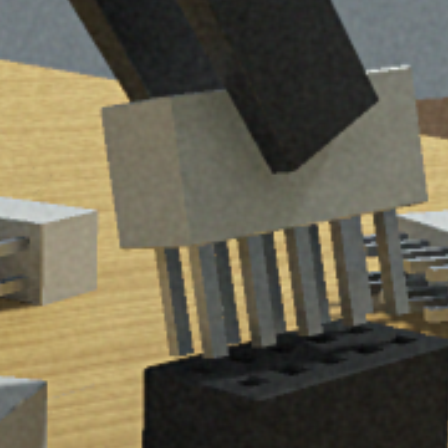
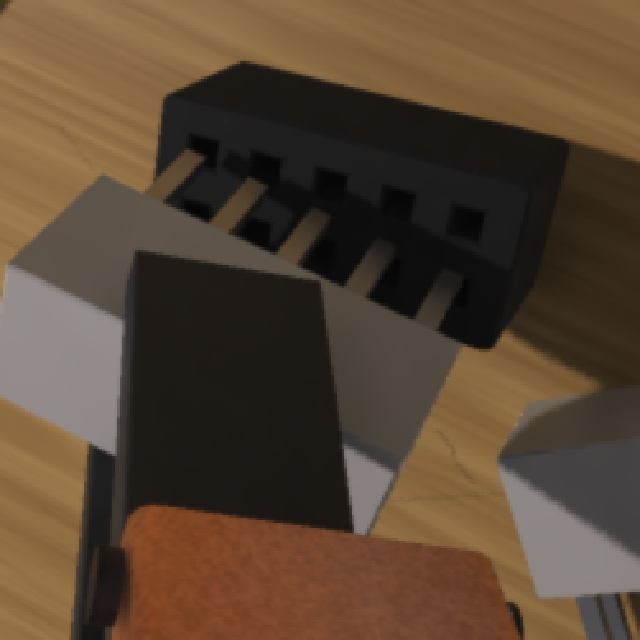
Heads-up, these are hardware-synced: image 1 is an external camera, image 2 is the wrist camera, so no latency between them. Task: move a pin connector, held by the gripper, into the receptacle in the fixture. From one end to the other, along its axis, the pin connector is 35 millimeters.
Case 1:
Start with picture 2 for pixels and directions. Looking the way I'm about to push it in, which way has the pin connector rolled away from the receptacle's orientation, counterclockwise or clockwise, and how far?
Clockwise, 11°.
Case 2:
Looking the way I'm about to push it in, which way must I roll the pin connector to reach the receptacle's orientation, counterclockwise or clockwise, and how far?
Counterclockwise, 11°.
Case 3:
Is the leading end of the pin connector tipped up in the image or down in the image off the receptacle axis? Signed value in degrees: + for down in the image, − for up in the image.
-12
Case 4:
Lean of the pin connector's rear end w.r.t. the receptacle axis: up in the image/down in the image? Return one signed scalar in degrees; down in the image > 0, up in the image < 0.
12
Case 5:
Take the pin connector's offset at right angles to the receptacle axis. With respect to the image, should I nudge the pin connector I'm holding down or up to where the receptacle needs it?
up
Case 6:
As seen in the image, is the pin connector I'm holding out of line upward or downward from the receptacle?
downward
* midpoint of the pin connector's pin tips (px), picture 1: (292, 333)
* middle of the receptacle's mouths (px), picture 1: (304, 353)
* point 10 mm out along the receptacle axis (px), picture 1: (307, 282)
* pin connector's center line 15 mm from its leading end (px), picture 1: (277, 226)
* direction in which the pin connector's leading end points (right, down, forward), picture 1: [0.14, 0.99, 0.07]
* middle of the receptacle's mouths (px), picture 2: (324, 220)
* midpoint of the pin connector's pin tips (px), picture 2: (309, 247)
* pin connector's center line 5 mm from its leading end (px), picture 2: (293, 269)
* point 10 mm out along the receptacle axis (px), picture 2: (292, 246)
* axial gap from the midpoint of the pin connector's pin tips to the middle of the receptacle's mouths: 2.2 mm
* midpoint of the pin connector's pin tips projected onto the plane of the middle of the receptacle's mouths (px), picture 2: (316, 241)
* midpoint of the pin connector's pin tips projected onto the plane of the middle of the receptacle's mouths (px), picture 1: (291, 349)
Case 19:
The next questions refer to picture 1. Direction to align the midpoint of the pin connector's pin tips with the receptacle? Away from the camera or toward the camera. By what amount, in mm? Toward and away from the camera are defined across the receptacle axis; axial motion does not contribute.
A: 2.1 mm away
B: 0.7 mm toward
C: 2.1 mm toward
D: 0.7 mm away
C
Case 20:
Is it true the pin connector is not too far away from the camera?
No
